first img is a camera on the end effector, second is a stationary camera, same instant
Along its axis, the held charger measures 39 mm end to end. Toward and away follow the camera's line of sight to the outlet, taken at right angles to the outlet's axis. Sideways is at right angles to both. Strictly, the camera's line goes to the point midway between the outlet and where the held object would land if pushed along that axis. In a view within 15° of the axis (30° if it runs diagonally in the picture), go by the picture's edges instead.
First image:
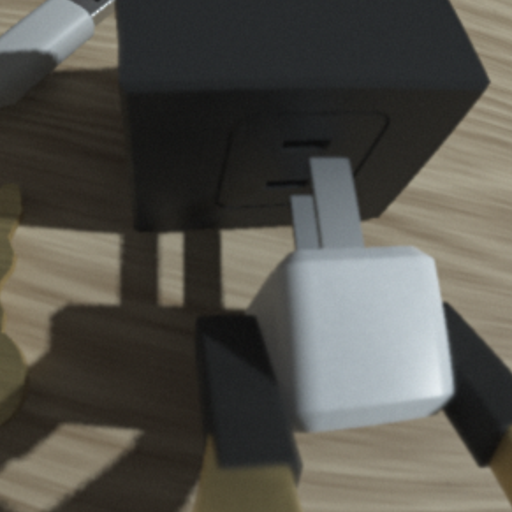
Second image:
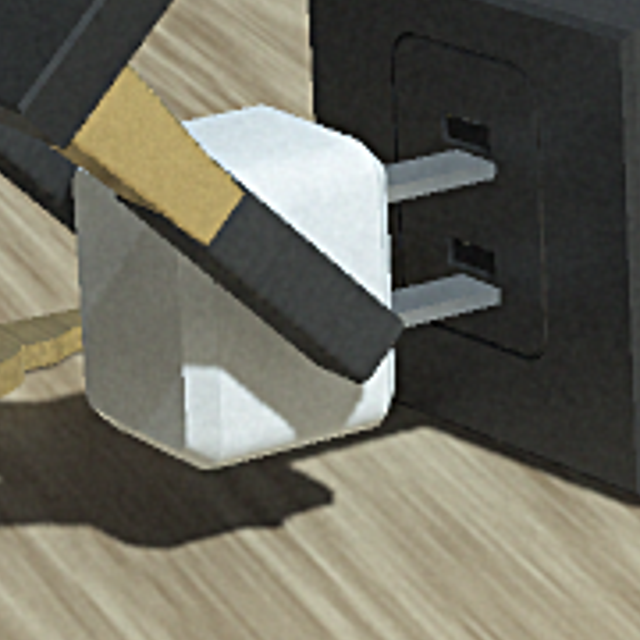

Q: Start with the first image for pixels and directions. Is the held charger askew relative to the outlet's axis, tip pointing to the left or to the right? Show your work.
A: Tip at (316, 178)
30 mm back along its center line: (339, 363)
If it were straight, that would be at (348, 362)
The difference has a component of 9.6 px to the left
At about 6.87 px/mm, that's 9.6 / 6.87 = 1.4 mm
Its back end leans asin(1.4 / 30) = 3° that way, so its tip points to the right
Final answer: right
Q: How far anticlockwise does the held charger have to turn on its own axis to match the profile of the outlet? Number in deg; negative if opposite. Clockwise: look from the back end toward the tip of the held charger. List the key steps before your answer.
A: Across its tip, its midline runs from (298, 178) to (334, 178)
Matched to the outlet, that would run from (298, 178) to (334, 178)
So it's rolled about 0°
Final answer: 0
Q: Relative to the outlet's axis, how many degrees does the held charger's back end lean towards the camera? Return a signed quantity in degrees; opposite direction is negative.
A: 1
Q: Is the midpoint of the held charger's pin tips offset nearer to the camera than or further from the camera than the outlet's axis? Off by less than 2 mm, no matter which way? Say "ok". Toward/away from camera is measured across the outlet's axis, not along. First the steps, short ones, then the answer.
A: The first image: tip at (316, 178), outlet at (295, 166)
The second image: tip at (481, 225), outlet at (468, 195)
Let g be the gap along the axis, d the offset away from the first image's camera, and s the offset to the right in the first image
s ≈ 3.0 mm
In the first image it looks 2.6 mm out along the axis: 0.89 g + 0.46 d - 0.01 s = 2.6
In the second image it looks 3.1 mm across the axis (down is positive): 1.0 d = 3.1
Solving: g = 1.4 mm, d = 3.1 mm
Final answer: further
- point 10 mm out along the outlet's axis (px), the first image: (306, 224)
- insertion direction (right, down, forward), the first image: [-0.05, -0.88, 0.47]
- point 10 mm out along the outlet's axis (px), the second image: (385, 217)
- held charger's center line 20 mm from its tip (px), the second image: (306, 267)
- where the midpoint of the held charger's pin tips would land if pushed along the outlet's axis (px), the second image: (493, 222)
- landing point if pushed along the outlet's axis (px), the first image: (315, 171)
